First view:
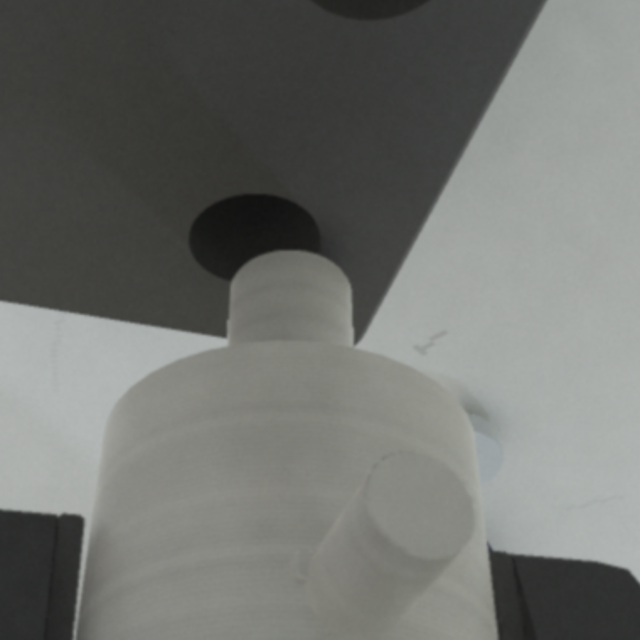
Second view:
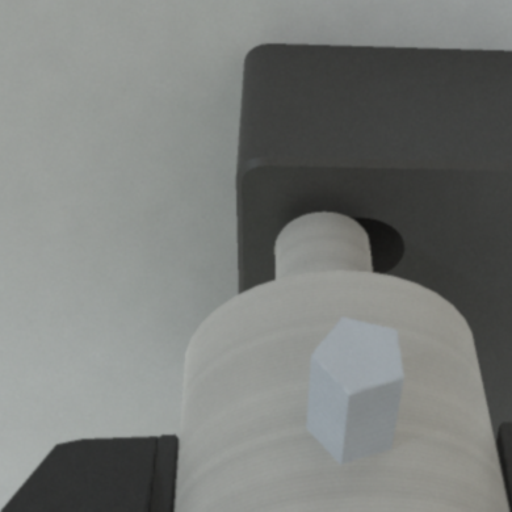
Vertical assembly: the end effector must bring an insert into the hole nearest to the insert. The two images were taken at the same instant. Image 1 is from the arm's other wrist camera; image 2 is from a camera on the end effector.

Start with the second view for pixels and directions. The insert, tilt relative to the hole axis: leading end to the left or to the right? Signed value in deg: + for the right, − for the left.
-2
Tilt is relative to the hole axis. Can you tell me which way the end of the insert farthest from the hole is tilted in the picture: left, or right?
Right
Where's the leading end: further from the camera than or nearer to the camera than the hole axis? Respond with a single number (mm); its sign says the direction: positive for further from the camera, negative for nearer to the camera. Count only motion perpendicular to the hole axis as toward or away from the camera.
-2.8
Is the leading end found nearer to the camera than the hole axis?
yes
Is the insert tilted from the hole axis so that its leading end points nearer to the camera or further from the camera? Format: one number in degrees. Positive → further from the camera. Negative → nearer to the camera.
2
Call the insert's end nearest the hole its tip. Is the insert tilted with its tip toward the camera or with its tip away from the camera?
It's tilted 2° with its tip away from the camera.
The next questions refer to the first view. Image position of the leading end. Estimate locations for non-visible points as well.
(290, 288)
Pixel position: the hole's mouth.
(254, 240)
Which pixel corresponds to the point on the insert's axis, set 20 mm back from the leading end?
(287, 557)
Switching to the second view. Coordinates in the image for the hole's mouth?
(356, 250)
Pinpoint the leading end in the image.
(321, 243)
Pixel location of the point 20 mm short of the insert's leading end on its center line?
(336, 444)
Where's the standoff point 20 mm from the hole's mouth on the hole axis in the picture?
(367, 449)
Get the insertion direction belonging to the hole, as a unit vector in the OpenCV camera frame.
[-0.03, -0.70, 0.72]
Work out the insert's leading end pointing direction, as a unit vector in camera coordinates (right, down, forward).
[-0.07, -0.67, 0.74]
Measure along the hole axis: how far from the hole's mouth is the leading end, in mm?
1.4 mm
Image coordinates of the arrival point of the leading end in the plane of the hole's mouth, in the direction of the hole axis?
(321, 231)
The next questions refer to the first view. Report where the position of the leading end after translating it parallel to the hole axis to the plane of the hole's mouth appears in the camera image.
(290, 273)
